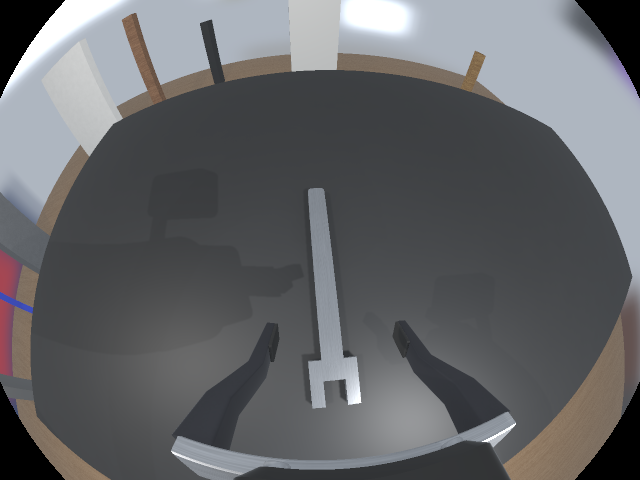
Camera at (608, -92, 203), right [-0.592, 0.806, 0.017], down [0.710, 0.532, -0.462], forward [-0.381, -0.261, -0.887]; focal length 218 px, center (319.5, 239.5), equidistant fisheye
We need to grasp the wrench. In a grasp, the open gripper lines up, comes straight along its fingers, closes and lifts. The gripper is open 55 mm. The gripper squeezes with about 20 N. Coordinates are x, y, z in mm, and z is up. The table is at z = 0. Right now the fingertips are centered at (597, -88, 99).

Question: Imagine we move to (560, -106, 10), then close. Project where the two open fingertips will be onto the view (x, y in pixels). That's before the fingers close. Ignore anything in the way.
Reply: (305, 292) and (364, 291)

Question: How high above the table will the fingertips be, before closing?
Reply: 10 mm

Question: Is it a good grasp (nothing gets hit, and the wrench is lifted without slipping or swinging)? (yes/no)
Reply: yes
